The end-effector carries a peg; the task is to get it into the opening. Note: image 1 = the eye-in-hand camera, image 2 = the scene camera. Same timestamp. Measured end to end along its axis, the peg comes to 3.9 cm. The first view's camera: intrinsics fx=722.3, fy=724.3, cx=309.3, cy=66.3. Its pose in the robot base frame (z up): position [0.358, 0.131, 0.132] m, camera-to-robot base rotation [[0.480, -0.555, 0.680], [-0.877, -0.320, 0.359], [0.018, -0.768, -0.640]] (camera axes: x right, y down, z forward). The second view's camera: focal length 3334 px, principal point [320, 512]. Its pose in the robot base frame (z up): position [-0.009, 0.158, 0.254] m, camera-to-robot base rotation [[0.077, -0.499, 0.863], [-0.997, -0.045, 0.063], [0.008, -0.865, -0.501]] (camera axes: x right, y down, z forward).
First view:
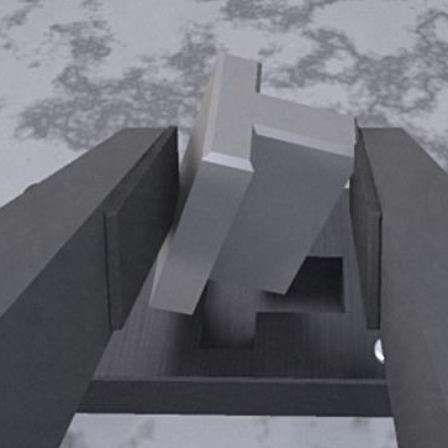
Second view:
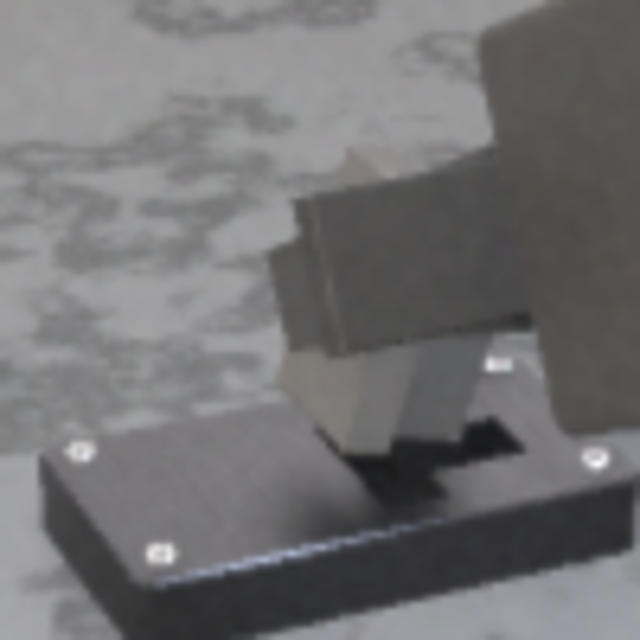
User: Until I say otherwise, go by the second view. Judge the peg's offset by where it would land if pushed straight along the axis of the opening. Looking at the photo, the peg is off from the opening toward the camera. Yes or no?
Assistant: Yes
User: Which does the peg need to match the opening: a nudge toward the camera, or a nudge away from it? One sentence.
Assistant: It needs a nudge away from the camera.
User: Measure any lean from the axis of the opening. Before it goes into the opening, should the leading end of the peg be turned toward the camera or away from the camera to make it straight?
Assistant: away
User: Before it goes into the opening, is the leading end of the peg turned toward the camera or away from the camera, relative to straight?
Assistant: toward
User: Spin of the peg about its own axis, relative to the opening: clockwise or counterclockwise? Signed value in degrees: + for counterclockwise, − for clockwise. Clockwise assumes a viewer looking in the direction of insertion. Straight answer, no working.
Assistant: 0
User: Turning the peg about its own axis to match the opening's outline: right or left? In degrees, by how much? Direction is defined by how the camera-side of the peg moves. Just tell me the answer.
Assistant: 0°
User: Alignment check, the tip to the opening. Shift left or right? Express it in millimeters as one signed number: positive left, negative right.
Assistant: -8
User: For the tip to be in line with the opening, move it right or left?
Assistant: right
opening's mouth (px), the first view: [272, 282]
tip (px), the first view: [222, 264]
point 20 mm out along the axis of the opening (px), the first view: [271, 215]
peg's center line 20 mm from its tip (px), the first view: [252, 195]
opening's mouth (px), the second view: [430, 450]
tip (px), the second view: [376, 426]
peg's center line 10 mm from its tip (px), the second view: [396, 365]
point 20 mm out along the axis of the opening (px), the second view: [433, 331]
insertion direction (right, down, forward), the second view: [-0.01, 0.87, 0.50]
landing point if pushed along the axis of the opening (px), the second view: [375, 463]
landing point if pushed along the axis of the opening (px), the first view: [224, 283]
